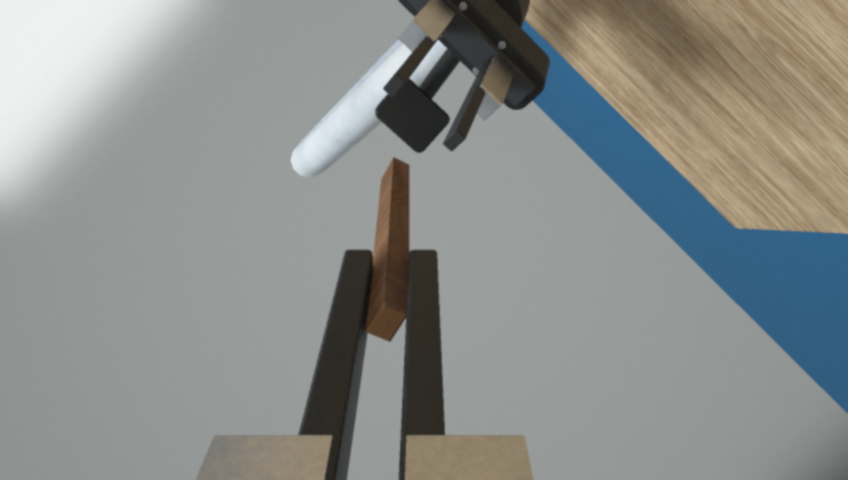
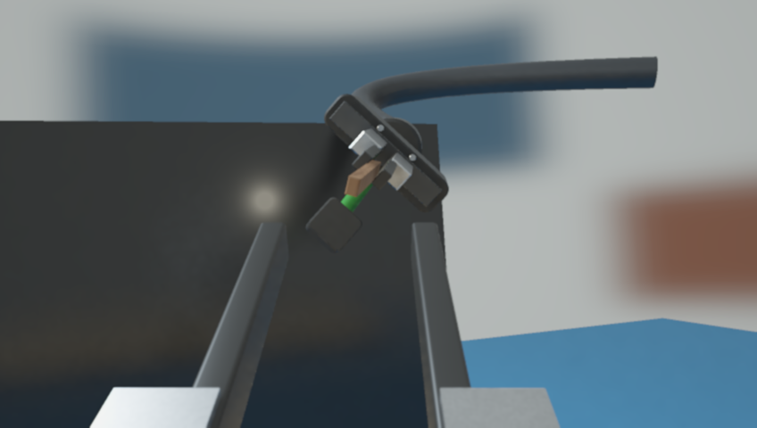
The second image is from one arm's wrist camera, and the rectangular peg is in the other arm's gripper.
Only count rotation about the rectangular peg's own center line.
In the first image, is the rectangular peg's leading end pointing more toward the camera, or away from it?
away

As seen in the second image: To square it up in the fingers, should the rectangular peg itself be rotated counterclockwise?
no

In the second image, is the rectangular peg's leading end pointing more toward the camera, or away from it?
toward
